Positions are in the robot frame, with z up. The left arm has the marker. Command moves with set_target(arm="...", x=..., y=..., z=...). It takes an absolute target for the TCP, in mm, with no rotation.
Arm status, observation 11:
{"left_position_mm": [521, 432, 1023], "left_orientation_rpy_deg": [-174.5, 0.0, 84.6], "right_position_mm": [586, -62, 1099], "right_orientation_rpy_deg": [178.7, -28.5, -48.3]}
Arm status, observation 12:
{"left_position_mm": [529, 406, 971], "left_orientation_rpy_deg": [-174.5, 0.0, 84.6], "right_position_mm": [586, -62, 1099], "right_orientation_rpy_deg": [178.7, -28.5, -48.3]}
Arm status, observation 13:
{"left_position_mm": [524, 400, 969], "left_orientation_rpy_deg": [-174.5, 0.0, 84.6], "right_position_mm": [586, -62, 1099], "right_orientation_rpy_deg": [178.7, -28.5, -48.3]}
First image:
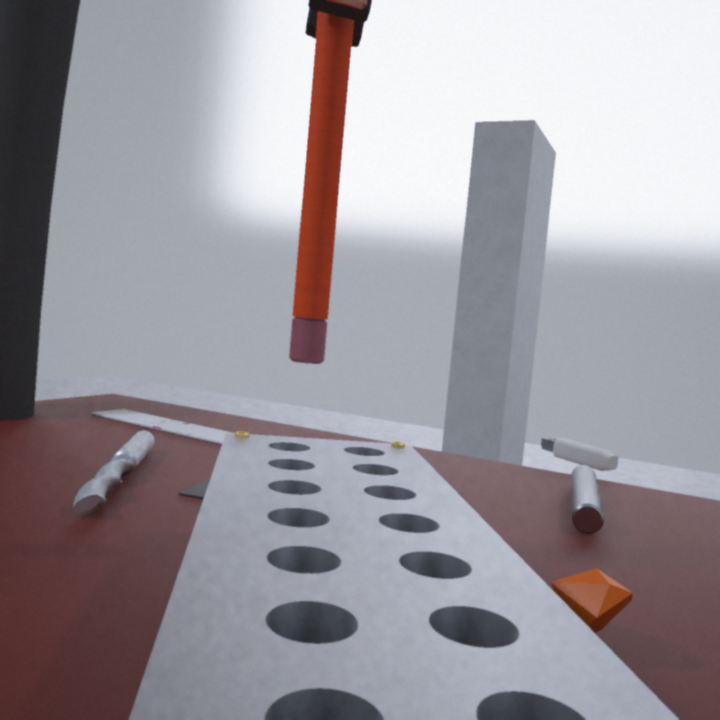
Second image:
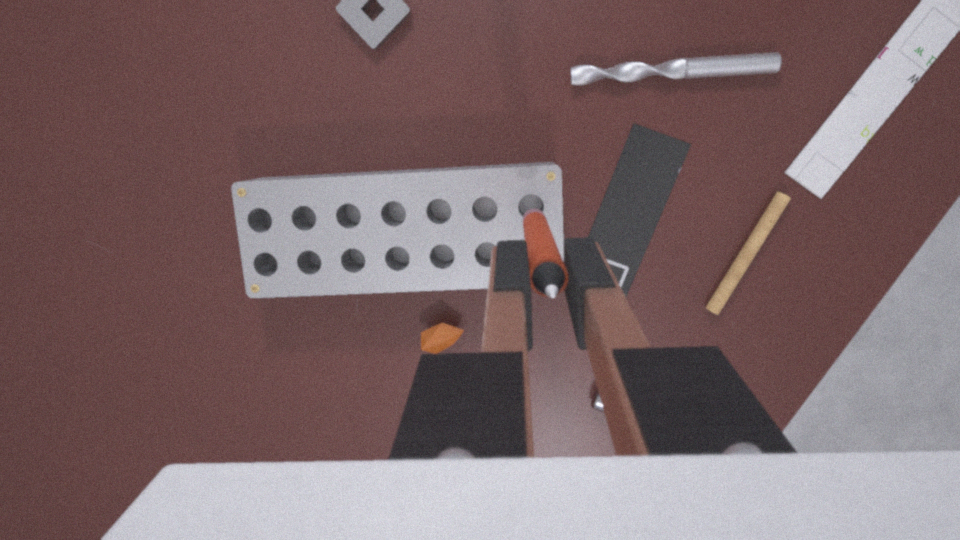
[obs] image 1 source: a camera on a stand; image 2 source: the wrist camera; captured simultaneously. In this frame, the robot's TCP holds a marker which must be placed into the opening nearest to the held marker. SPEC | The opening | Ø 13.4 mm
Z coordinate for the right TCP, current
1099 mm
